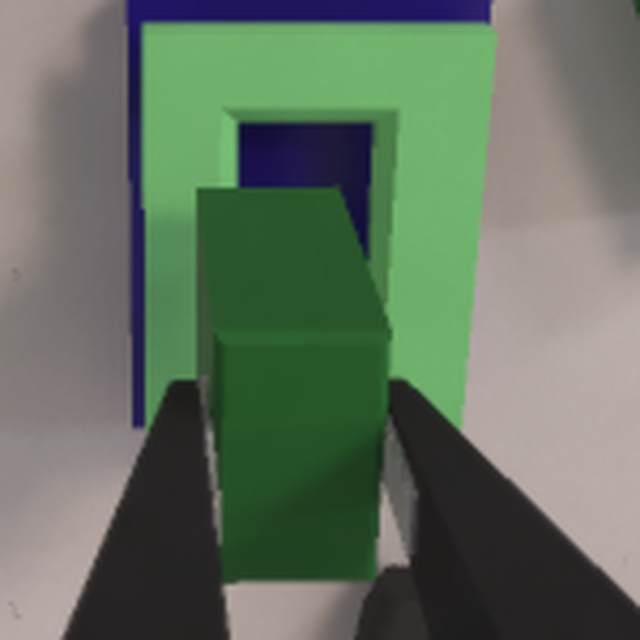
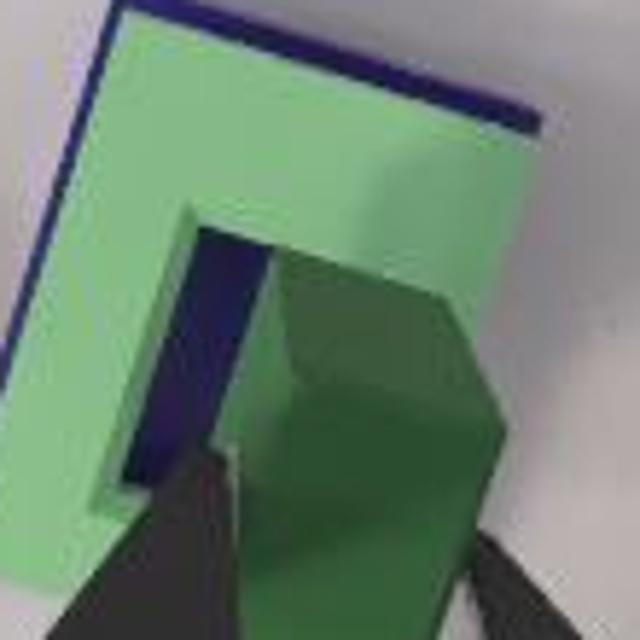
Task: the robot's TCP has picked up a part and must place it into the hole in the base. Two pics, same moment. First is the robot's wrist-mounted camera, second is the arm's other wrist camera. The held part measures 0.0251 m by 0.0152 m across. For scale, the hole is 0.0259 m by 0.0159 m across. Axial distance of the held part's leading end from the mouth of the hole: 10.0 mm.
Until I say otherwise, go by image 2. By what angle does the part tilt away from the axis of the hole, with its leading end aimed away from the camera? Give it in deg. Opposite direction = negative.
0.0
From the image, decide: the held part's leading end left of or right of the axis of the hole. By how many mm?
right, 6.3 mm
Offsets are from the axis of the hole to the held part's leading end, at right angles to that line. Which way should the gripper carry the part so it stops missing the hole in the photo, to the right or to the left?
It should carry it to the left.
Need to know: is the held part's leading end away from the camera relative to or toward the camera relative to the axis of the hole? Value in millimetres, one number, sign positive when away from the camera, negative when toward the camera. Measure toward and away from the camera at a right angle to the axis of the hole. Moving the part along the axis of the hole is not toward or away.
-0.7
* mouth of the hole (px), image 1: [305, 235]
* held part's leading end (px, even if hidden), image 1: [264, 293]
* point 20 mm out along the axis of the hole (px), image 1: [325, 302]
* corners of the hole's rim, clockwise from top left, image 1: [238, 126], [380, 126], [368, 337], [235, 338]
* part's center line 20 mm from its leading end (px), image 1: [279, 370]
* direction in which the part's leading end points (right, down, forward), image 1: [-0.05, -0.43, 0.90]
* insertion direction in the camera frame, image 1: [-0.05, -0.43, 0.90]
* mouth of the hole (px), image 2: [241, 389]
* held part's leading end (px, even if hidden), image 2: [314, 407]
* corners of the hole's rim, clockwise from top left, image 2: [200, 227], [370, 280], [282, 548], [113, 497]
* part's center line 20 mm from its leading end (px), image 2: [325, 481]
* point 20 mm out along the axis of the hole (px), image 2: [242, 457]
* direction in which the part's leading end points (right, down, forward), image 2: [-0.03, -0.10, 0.99]
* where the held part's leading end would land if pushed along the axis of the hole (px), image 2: [310, 375]
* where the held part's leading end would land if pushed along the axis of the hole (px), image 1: [257, 260]
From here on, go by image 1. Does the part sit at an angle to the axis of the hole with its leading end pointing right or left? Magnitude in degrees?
0.0°
